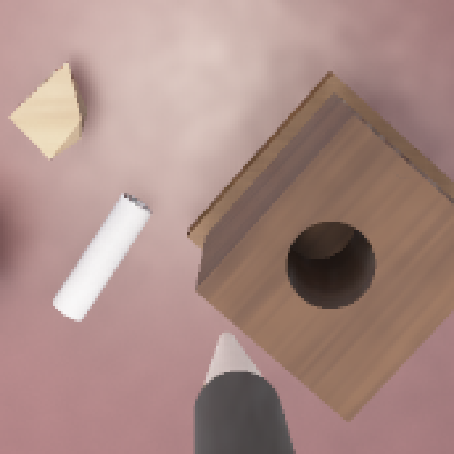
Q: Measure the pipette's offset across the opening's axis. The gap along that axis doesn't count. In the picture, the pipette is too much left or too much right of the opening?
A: Too much left
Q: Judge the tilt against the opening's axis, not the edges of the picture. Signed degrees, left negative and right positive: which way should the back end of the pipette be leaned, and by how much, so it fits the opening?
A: -3°
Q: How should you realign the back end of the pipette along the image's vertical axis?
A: Tilt it down
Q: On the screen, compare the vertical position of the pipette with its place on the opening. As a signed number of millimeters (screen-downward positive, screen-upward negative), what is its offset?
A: +9 mm
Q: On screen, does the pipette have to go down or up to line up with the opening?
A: Up
